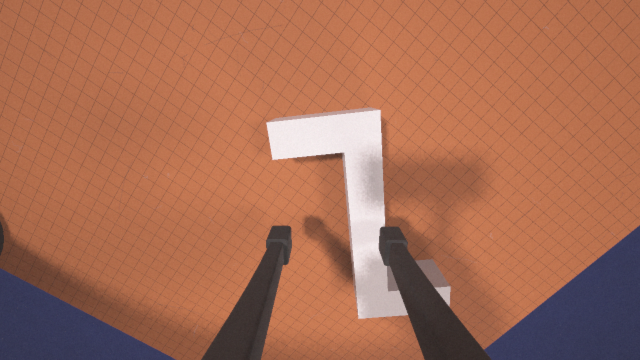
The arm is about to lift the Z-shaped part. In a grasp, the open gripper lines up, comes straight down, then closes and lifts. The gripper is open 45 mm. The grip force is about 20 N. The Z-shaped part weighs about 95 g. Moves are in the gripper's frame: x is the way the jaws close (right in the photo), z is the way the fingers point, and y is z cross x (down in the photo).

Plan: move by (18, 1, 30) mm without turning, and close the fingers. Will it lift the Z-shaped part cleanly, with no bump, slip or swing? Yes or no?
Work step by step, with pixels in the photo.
Open fingertips: (325, 215) and (397, 215)
Their height above the table: 9 mm
Way in: clear.
The fingers overlap it by 19 mm from their tips.
Width at the pads: 19 mm
Once gripped, the pads press on it about 5° from head-on.
Weight: about 95 g
Center of mass: (364, 216), 2 mm horizontally from the middle of where it's gripped
The pads can hold that.
Answer: Yes

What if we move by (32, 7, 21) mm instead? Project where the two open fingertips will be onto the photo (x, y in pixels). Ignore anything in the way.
(349, 231) and (424, 231)
